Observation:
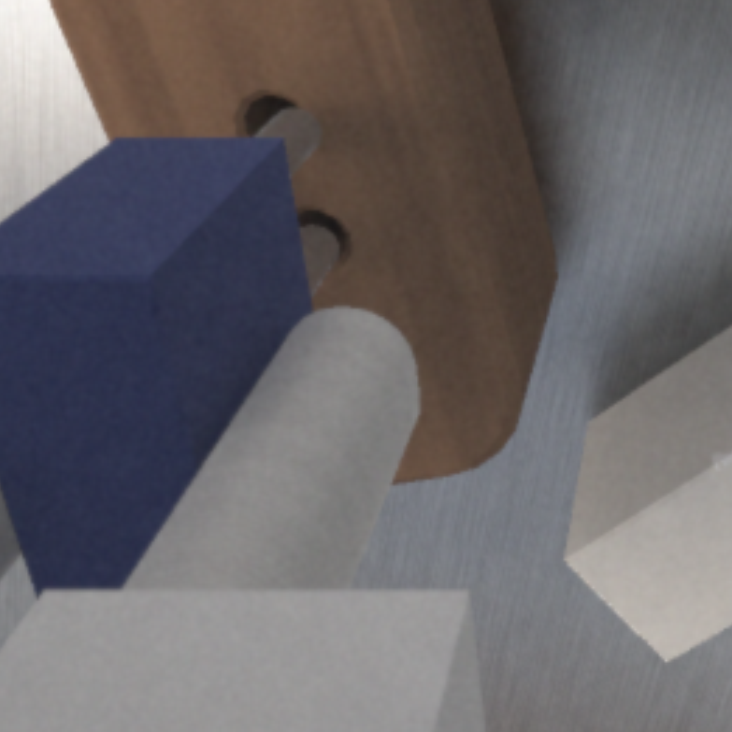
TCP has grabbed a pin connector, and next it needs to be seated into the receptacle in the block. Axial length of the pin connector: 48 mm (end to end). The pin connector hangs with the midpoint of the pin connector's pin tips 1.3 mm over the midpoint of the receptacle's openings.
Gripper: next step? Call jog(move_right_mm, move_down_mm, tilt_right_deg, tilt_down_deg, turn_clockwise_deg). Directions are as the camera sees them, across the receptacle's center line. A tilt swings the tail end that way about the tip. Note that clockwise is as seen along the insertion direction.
jog(-0.5, -0.1, -1, 0, -11)
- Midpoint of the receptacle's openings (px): (314, 240)
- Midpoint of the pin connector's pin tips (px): (315, 246)
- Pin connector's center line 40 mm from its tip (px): (157, 469)
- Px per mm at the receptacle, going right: 9.8
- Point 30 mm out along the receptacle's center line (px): (202, 386)
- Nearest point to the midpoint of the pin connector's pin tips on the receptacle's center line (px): (310, 245)
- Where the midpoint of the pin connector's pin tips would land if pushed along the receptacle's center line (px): (319, 241)
